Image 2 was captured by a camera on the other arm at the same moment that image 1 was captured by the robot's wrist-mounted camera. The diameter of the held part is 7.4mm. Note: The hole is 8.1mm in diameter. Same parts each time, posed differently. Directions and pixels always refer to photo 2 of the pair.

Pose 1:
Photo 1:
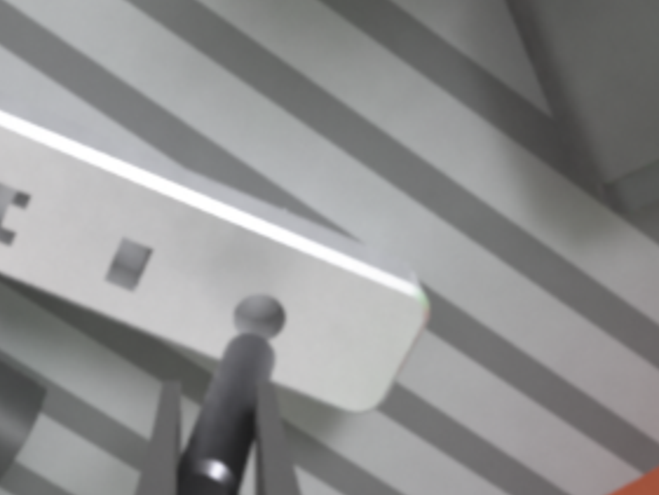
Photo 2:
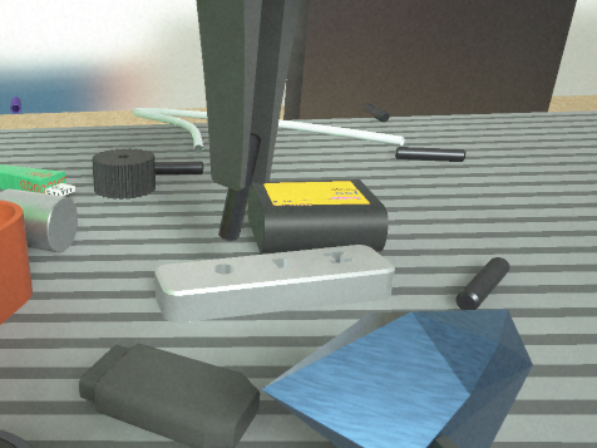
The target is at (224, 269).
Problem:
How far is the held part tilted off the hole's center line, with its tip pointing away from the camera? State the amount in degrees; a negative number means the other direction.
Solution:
-3.8

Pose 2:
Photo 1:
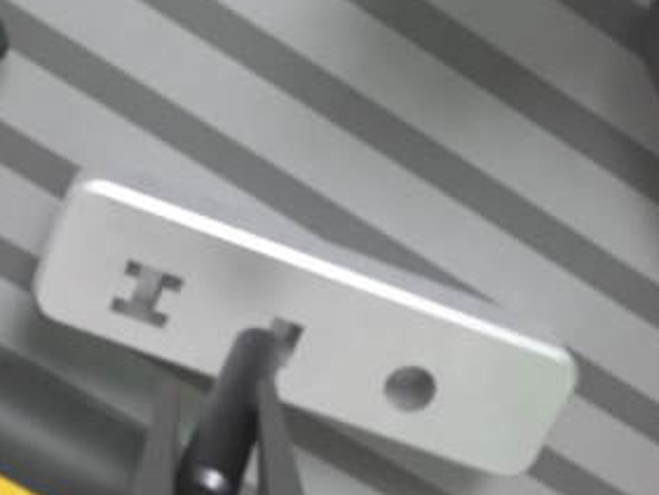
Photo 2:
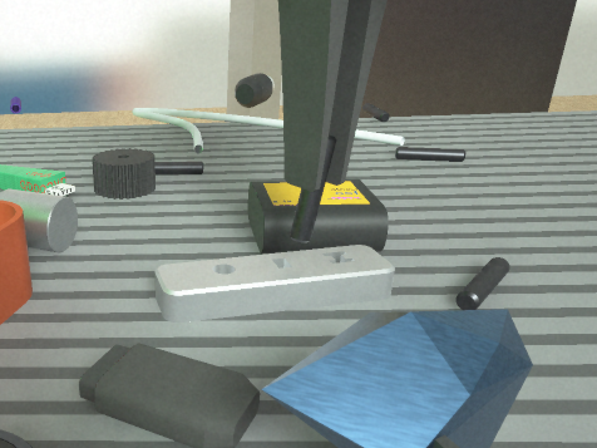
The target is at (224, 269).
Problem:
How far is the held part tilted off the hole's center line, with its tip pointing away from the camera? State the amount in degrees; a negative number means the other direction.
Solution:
-8.1

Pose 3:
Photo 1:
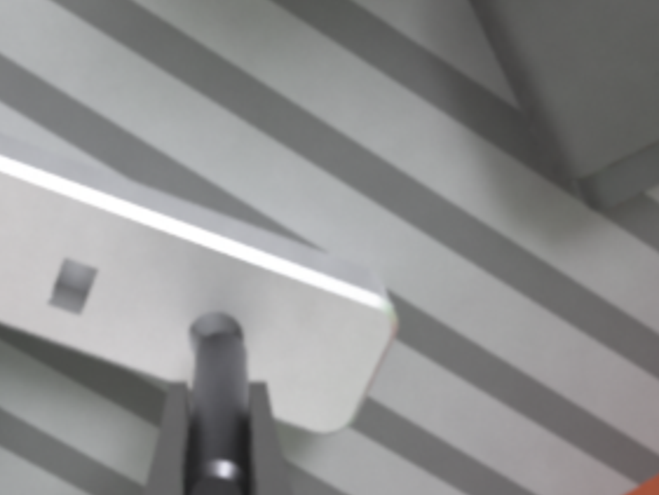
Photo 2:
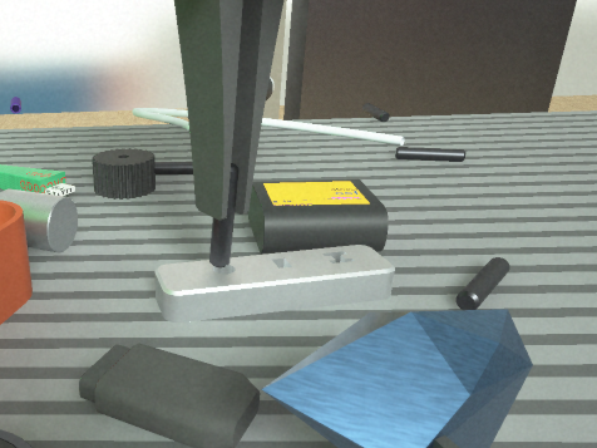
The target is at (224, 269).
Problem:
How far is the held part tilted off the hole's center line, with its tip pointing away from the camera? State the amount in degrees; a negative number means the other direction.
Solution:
2.0

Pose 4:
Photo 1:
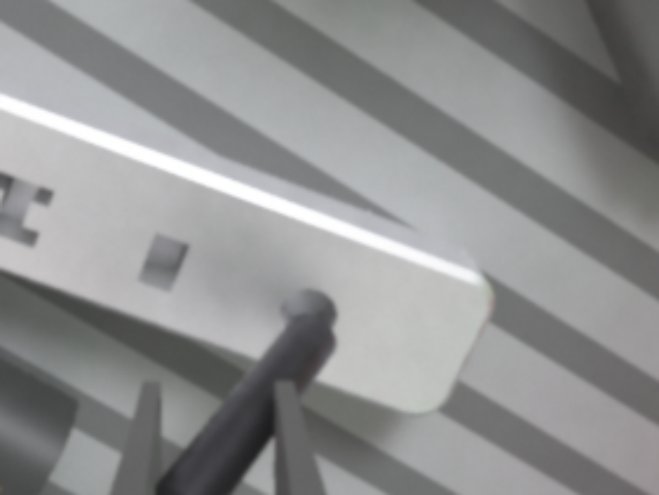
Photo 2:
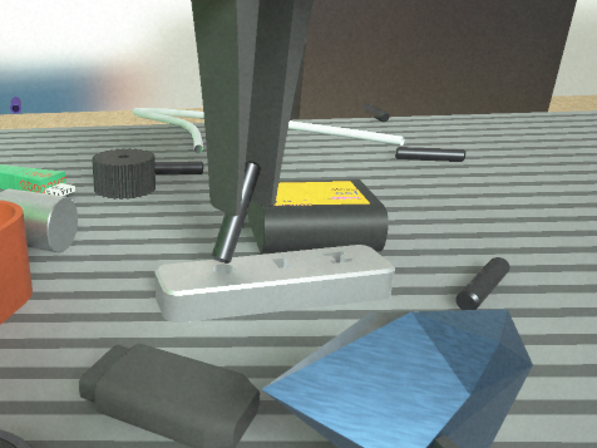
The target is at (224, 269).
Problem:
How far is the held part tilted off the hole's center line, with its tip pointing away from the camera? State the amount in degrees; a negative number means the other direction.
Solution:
-28.6

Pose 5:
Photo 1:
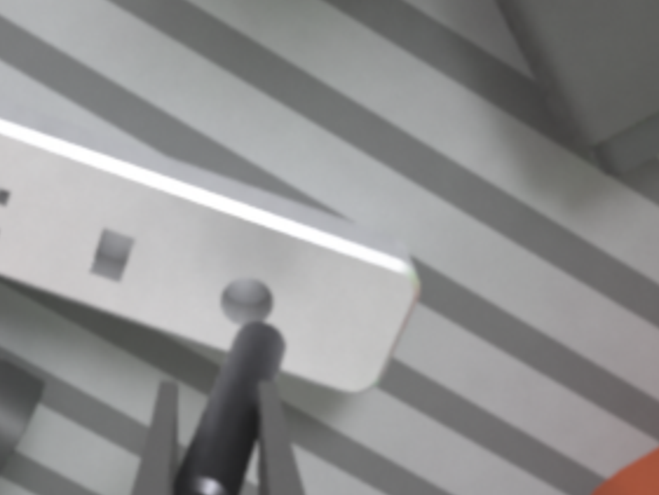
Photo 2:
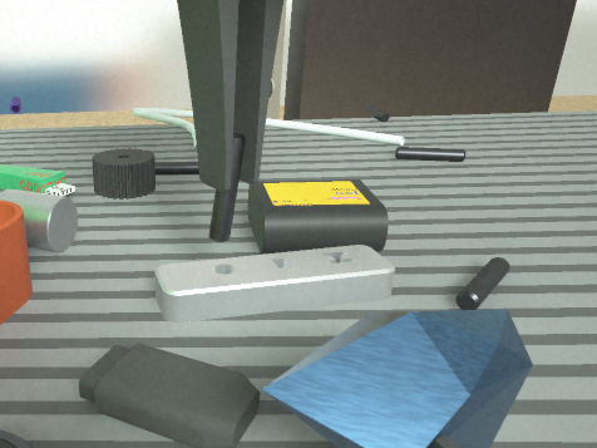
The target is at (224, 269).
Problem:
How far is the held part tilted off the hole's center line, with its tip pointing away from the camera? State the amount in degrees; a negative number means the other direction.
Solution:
-8.2
